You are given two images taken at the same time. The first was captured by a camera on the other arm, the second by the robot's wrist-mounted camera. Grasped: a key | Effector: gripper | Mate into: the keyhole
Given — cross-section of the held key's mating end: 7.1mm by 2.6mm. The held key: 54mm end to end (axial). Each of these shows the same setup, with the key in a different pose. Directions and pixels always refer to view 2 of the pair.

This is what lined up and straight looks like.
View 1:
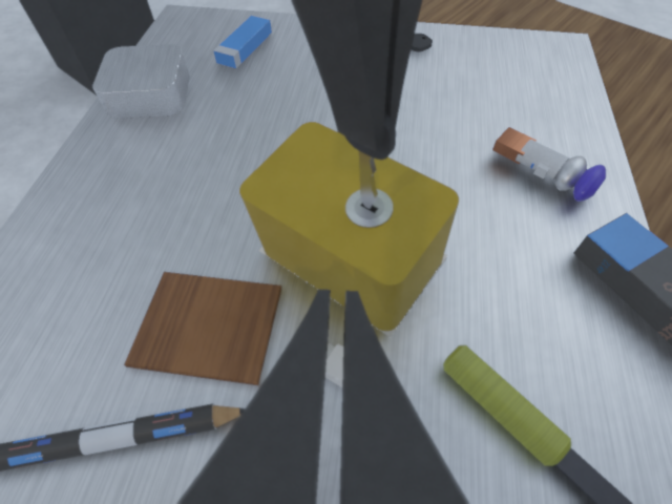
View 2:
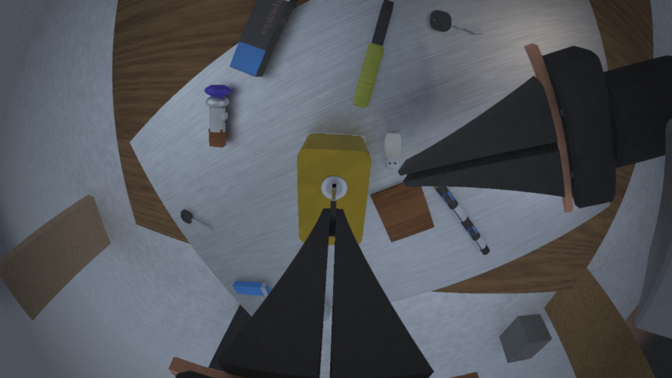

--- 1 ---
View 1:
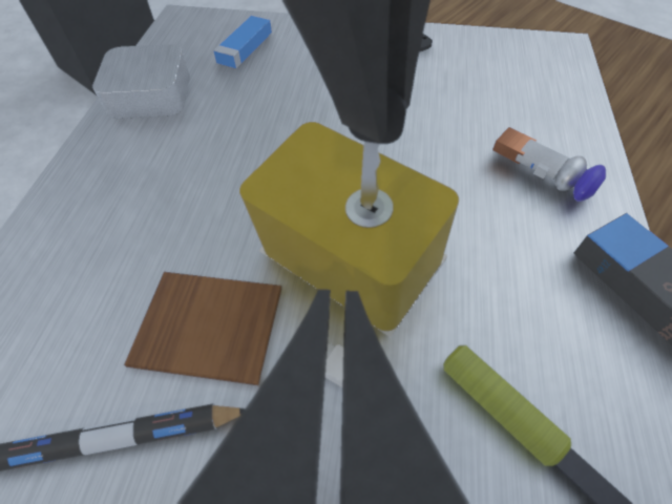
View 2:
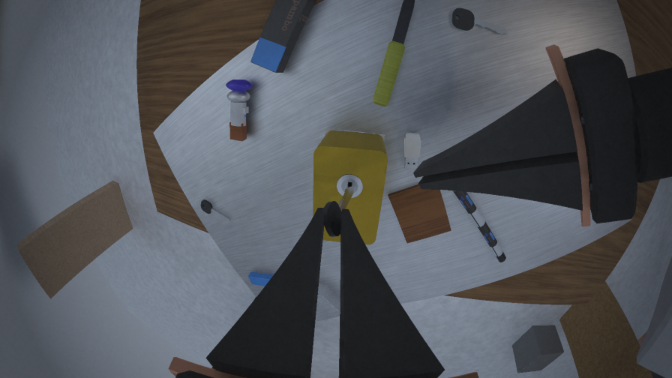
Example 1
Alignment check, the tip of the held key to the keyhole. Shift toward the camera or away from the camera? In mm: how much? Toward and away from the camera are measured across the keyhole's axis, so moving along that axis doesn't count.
Away, 1 mm
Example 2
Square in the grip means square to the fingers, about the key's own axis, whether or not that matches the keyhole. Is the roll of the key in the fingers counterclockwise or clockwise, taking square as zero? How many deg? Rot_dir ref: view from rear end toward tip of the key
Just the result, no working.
Counterclockwise, 24°
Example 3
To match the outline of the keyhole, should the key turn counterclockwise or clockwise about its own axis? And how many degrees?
Clockwise, 24°
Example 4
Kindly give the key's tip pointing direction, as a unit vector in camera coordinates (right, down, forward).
[0.33, -0.45, 0.83]
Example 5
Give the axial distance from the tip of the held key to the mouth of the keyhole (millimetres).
3 mm

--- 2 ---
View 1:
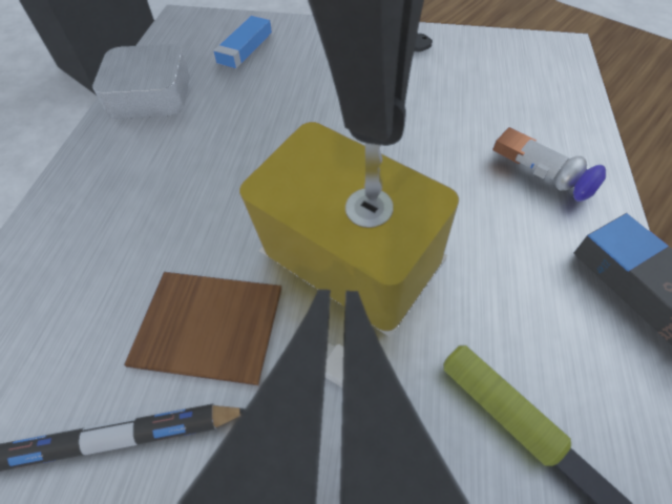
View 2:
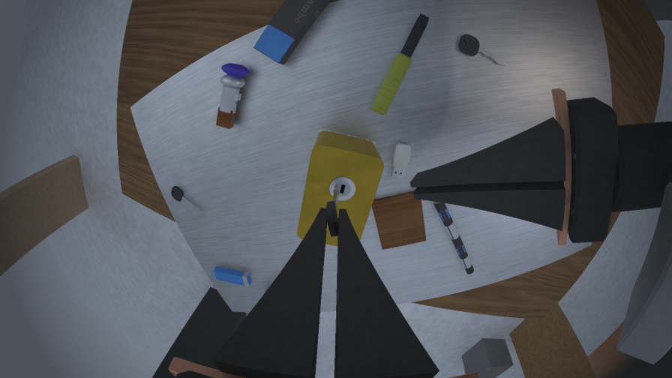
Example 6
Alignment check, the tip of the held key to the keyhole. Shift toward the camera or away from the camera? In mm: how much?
0 mm
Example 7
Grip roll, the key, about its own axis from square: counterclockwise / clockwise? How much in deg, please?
Counterclockwise, 14°
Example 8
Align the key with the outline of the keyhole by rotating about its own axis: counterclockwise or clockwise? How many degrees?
Clockwise, 23°
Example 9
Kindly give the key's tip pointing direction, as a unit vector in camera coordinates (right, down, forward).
[0.07, -0.41, 0.91]
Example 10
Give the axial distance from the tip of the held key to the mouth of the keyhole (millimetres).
0 mm
